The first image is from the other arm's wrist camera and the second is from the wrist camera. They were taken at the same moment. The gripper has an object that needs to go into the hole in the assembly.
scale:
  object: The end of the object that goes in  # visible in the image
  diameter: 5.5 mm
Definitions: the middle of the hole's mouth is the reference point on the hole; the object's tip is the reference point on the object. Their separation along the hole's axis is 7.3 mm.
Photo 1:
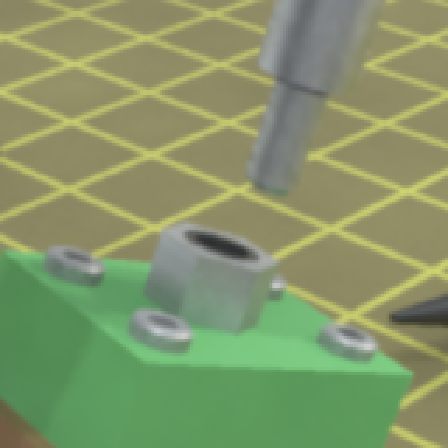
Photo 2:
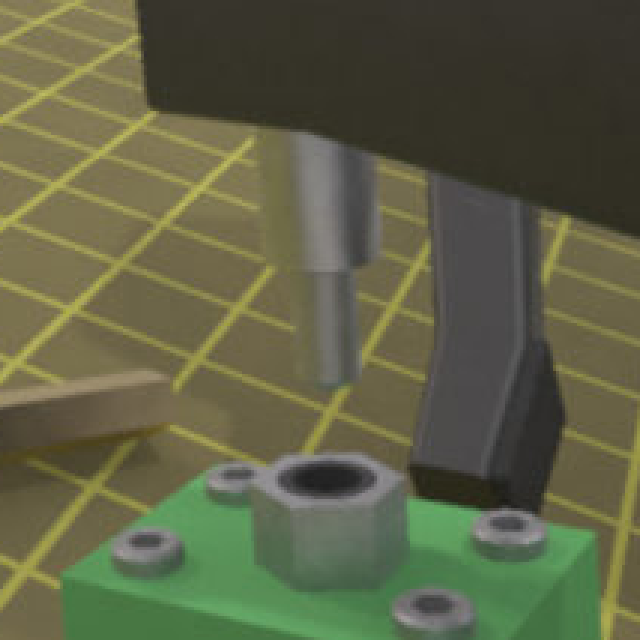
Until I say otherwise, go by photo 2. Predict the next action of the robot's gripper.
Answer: Shift the object 0.9 mm left and 3.1 mm to the near side. Then push it straight in.
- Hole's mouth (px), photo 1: (221, 246)
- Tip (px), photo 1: (268, 189)
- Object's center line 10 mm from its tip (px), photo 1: (301, 88)
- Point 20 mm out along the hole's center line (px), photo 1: (287, 50)
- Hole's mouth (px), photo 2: (326, 479)
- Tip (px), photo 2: (330, 381)
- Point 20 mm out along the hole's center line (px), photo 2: (310, 245)
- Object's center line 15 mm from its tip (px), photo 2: (318, 209)
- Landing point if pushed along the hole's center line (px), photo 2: (336, 464)
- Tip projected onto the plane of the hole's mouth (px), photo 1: (244, 258)
